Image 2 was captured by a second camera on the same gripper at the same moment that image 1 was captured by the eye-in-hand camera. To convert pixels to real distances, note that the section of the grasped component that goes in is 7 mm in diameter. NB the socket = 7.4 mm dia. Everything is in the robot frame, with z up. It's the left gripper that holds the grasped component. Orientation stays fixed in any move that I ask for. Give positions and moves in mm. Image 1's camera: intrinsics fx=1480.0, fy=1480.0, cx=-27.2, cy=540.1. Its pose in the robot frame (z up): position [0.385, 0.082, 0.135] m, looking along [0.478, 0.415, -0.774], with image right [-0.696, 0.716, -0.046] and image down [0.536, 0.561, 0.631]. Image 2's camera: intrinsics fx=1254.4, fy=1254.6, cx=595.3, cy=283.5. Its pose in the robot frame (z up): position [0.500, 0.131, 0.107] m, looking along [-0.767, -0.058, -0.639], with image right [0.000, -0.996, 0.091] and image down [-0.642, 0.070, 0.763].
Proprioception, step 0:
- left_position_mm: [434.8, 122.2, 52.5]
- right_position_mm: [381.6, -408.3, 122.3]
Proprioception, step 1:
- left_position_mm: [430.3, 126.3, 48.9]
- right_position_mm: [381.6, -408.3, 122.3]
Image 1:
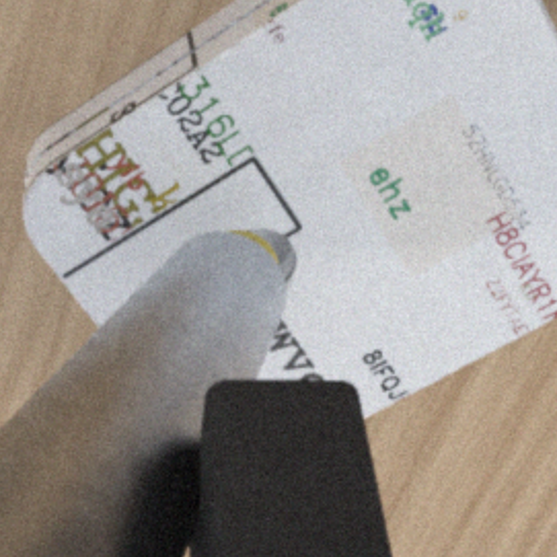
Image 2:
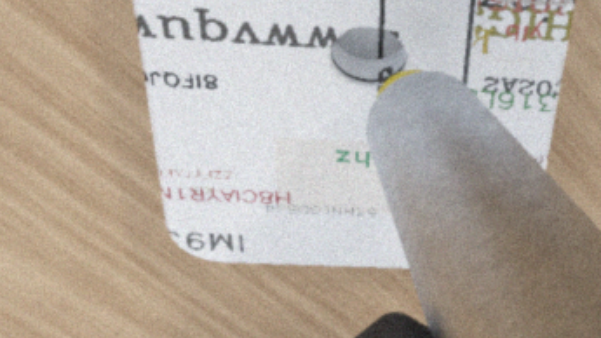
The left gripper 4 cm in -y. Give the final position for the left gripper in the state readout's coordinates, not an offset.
[430.3, 86.3, 48.9]
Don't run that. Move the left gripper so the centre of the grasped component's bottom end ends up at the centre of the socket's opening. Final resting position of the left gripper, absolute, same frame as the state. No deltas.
[431.0, 130.3, 43.0]
